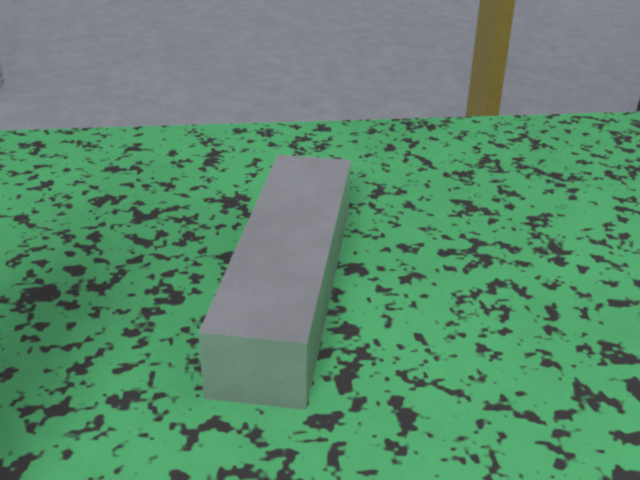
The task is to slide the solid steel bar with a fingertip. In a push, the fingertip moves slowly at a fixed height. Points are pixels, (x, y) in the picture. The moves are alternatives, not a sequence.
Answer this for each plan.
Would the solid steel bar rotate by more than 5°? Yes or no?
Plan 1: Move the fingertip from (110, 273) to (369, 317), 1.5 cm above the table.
Yes
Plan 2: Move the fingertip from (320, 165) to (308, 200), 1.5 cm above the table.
No
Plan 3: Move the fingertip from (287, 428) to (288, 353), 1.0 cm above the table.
No
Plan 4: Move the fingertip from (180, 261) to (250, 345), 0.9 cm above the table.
Yes
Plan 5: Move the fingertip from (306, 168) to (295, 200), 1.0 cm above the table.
No
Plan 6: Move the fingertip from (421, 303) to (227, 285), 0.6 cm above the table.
Yes
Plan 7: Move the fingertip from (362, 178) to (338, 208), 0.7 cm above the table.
No
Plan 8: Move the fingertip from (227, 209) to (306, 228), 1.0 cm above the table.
Yes
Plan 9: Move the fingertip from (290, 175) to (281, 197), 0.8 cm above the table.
No
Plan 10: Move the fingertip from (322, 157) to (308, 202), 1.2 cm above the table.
No
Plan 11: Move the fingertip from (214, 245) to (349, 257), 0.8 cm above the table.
Yes
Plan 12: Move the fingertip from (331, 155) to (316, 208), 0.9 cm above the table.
No
